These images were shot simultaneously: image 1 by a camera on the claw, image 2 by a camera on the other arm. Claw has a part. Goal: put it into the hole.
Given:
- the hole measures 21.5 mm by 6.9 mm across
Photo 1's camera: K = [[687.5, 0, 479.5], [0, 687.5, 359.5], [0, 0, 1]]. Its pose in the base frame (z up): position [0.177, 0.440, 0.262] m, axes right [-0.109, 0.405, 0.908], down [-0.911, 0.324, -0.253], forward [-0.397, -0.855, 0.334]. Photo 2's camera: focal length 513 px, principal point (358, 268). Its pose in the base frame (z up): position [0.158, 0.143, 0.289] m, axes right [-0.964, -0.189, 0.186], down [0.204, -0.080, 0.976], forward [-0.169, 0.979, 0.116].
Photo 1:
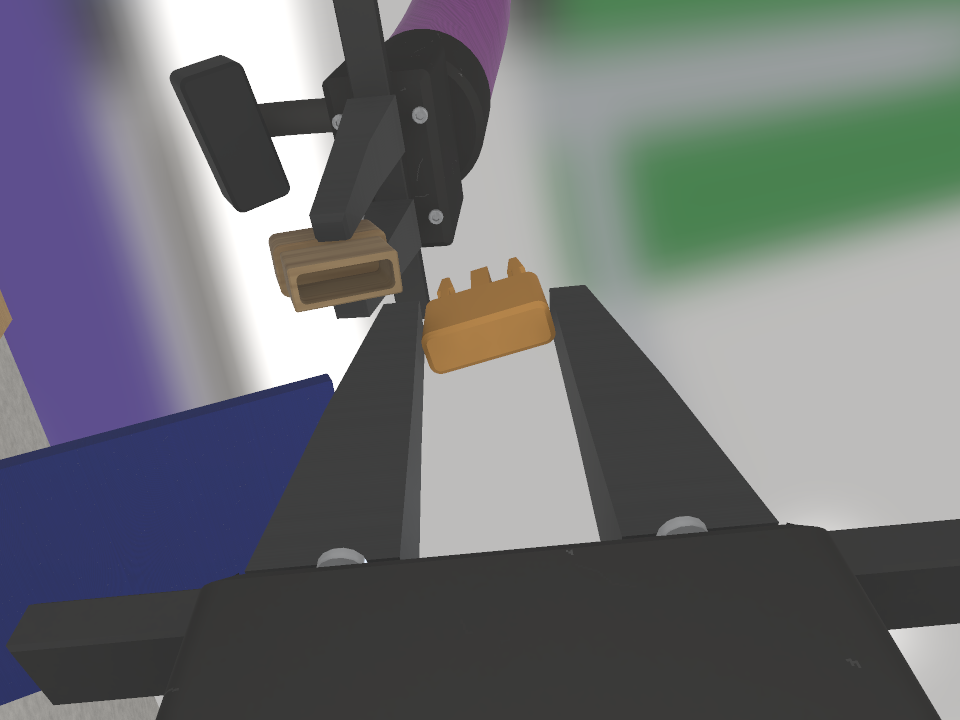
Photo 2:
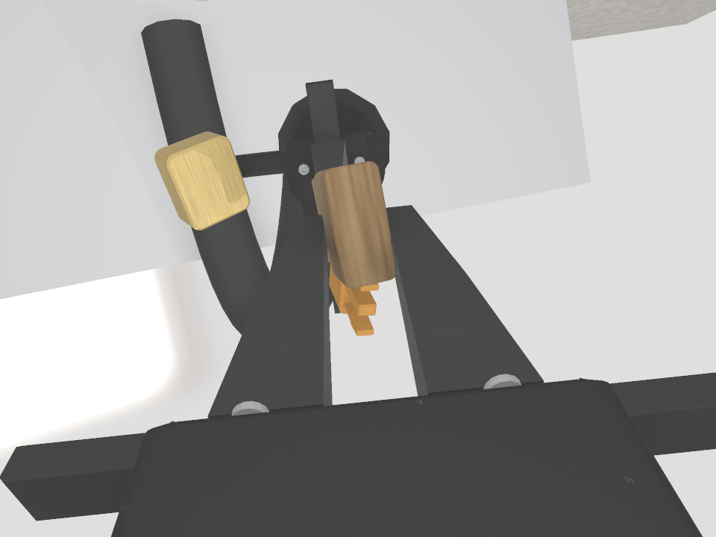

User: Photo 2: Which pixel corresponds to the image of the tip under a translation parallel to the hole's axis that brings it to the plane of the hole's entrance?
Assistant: (370, 313)

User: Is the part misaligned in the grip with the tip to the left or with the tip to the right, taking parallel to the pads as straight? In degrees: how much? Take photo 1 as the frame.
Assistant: 0°

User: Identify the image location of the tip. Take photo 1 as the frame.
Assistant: (482, 279)

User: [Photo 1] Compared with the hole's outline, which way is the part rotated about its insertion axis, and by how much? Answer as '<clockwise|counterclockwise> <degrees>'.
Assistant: counterclockwise 12

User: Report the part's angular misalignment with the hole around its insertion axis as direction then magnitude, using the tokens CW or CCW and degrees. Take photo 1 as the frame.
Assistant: CCW 12

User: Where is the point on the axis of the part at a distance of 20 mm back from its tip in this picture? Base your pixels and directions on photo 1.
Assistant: (485, 307)

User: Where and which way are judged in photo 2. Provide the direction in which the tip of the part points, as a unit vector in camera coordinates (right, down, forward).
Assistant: [0.24, 0.45, -0.86]

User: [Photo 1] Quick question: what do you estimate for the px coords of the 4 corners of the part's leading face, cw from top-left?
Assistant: (441, 279), (516, 256), (523, 279), (448, 301)

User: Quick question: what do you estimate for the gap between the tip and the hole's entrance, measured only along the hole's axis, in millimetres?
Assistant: 3.5

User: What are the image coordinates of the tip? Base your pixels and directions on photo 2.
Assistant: (367, 310)

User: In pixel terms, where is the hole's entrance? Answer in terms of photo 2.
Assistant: (336, 218)

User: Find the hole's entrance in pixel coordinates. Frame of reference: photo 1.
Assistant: (347, 281)

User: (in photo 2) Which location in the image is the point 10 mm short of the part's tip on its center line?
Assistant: (359, 295)

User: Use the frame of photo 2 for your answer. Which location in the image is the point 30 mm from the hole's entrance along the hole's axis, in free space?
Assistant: (322, 213)

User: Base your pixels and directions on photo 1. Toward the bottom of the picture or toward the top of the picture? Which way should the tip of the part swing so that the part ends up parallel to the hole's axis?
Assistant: down

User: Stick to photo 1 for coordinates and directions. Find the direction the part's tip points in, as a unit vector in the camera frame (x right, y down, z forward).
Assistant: [-0.03, -0.40, 0.92]

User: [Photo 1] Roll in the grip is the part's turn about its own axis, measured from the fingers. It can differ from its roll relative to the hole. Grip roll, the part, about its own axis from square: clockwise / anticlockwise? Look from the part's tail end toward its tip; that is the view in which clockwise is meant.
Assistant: anticlockwise

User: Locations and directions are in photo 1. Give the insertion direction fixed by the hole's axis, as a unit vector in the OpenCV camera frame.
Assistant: [-0.34, -0.34, 0.88]

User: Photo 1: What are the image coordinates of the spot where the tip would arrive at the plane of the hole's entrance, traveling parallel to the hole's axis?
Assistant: (477, 275)

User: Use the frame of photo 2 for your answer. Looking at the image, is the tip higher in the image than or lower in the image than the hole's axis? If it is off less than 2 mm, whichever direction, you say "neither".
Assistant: lower
